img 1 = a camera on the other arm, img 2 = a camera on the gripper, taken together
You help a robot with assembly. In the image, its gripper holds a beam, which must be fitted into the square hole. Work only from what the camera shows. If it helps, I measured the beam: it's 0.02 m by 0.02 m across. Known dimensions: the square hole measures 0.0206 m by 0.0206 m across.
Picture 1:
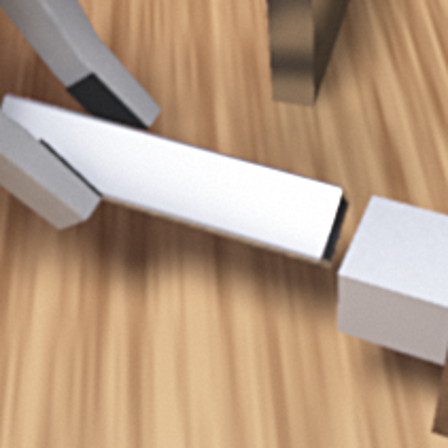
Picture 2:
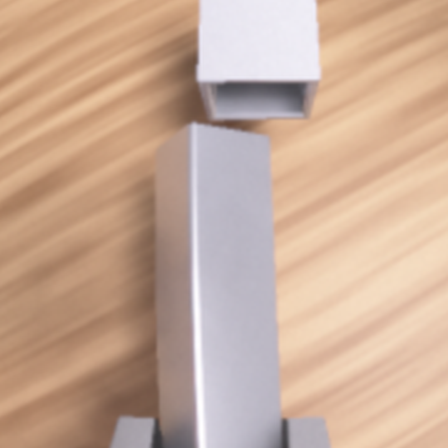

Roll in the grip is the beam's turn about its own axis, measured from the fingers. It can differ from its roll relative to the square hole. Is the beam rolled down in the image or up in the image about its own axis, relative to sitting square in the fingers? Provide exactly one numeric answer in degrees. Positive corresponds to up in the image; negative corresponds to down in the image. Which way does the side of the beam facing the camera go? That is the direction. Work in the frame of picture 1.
-32
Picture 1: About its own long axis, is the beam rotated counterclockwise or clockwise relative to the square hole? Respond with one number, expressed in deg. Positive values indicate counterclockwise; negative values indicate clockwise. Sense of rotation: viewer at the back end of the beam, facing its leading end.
-32
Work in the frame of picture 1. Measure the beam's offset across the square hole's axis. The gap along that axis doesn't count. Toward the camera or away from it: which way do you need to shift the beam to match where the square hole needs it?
Toward
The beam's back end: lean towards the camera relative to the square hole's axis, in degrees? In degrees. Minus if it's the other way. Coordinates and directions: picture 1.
2
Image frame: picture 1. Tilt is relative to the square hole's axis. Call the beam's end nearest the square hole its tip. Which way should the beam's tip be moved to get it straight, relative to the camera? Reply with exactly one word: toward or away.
toward
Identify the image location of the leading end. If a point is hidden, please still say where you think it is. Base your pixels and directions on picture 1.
(335, 229)
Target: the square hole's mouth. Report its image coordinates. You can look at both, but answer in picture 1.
(355, 264)
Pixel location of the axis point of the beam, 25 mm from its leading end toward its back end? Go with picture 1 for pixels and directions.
(246, 203)
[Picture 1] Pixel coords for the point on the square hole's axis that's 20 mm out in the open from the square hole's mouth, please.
(280, 241)
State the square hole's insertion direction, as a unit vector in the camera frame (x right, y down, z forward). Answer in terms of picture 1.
[0.93, 0.26, -0.26]
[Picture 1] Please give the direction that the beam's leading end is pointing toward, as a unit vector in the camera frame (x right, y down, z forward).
[0.93, 0.27, -0.23]
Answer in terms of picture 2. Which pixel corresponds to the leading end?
(211, 143)
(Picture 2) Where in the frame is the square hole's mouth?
(259, 101)
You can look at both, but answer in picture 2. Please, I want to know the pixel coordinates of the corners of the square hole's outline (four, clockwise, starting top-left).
(209, 84), (308, 83), (301, 116), (216, 117)
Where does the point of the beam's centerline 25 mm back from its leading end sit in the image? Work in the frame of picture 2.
(213, 254)
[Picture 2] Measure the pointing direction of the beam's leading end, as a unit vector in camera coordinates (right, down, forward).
[-0.04, -0.98, 0.22]
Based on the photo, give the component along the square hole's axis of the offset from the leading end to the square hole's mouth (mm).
8.9
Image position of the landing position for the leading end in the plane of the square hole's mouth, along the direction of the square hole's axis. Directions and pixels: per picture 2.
(211, 106)
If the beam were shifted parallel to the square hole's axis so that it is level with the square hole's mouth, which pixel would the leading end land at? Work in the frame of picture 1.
(368, 238)
